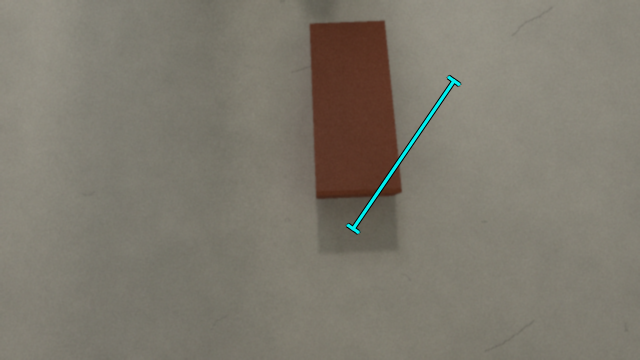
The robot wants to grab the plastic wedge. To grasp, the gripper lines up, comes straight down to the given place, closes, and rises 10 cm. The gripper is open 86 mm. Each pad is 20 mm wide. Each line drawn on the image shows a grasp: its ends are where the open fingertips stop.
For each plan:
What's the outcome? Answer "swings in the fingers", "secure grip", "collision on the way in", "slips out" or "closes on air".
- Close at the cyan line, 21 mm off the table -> slips out
